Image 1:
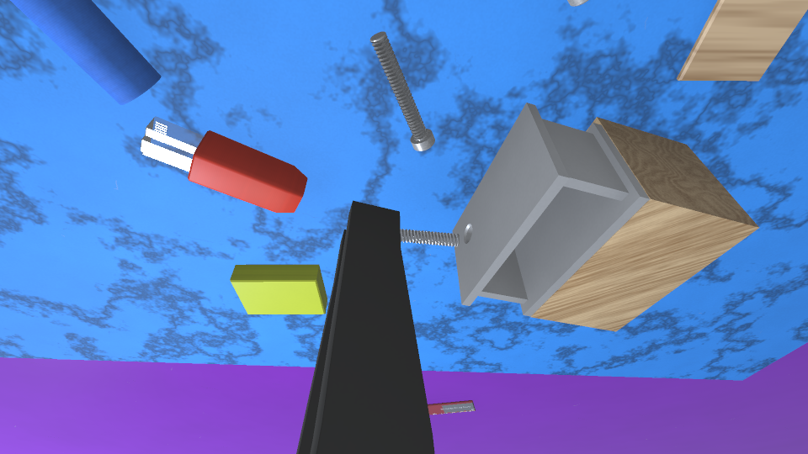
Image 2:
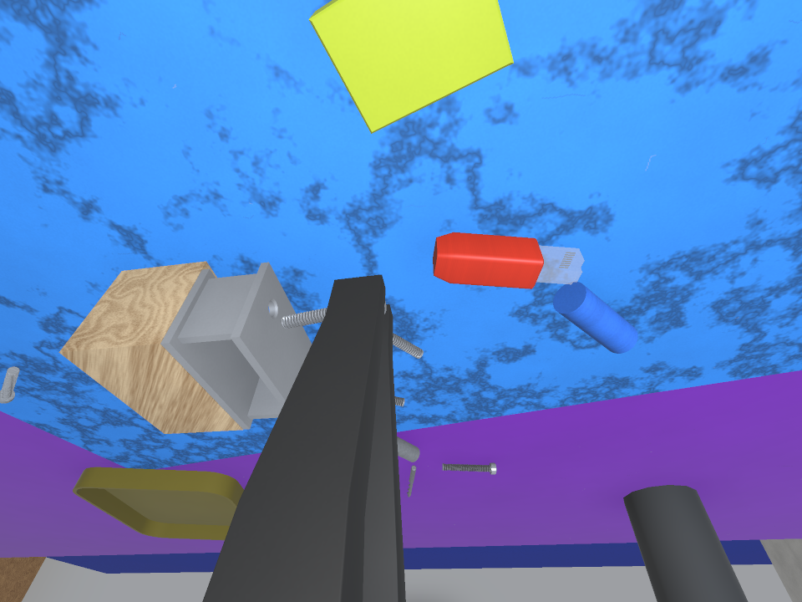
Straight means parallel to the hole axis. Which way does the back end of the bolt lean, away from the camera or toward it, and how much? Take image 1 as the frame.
Away from the camera, 5.5 degrees.
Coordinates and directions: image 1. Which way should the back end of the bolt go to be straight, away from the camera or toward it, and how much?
Toward the camera, 5.5 degrees.
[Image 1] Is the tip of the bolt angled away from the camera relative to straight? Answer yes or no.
no
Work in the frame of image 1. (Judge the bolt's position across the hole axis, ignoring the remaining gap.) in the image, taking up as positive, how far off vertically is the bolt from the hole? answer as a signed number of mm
-3.2 mm
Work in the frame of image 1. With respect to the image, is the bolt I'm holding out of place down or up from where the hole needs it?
down
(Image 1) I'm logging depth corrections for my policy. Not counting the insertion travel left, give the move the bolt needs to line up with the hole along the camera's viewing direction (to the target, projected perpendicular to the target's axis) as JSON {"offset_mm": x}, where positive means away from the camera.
{"offset_mm": 5.5}
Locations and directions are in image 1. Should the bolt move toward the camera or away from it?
away
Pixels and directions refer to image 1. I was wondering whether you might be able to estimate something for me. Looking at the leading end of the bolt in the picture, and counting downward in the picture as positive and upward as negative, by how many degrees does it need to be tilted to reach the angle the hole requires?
+6.5°
